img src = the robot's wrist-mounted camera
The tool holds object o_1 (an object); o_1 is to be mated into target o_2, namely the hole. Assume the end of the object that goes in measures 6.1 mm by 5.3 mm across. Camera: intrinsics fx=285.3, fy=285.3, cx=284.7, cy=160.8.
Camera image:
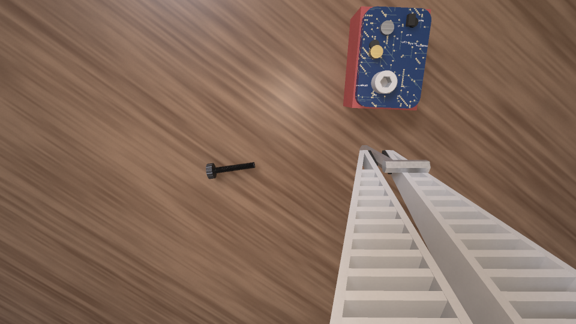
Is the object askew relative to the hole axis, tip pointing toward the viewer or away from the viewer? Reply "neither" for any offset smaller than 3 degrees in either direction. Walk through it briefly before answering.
If it were straight, the object would be seen about 18° from end-on
It's seen about 17° from end-on
Its back end leans 18 - 17 = 1° toward the viewer, so its tip points away from the viewer
=> neither

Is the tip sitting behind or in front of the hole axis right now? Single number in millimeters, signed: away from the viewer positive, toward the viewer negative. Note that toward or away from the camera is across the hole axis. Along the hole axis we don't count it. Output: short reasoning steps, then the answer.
Tip at (364, 149), hole at (386, 82)
Gap along the axis ≈ 1.5 mm
Pushed straight in, it lands at (363, 148)
Its miss has a component of 2.6 px toward the viewer
Scale that way ≈ 1.64 px/mm
Offset = 2.6 / 1.64 = 1.6 mm
=> -1.6

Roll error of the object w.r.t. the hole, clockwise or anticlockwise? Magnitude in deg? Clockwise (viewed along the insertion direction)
2 degrees anticlockwise

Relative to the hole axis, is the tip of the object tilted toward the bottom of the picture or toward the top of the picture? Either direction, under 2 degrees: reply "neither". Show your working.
Tip at (364, 149)
30 mm back along its center line: (379, 159)
If it were straight, that would be at (379, 160)
The difference has a component of 1.2 px toward the top of the picture
At about 1.95 px/mm, that's 1.2 / 1.95 = 0.6 mm
Its back end leans asin(0.6 / 30) = 1° that way, so its tip points toward the bottom of the picture
=> neither

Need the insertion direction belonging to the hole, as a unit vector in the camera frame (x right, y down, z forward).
[0.01, -0.23, 0.97]

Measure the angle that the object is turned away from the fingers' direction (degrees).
18

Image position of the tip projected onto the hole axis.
(387, 81)
